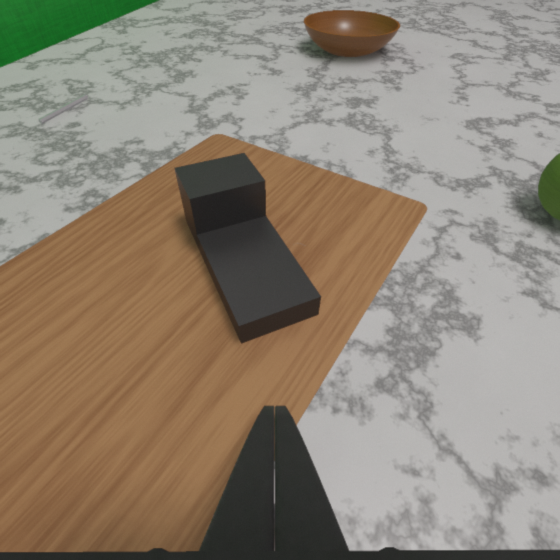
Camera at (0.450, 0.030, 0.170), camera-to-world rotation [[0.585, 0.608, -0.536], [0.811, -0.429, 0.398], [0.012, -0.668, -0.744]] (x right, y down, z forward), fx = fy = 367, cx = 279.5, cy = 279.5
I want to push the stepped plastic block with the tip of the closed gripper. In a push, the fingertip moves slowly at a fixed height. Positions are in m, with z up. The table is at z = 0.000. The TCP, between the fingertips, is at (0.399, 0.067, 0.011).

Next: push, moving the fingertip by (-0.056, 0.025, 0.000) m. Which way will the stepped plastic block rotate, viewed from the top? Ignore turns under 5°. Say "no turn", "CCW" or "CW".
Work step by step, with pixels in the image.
The push goes from (274, 414) to (253, 305).
In the image, it goes mostly up.
The center of mass is at (236, 232). Projected to the push's height, it's at (236, 237).
The push's line passes through the center of mass.
Pushing up, through the center of mass, slides it with almost no turn.
Answer: no turn
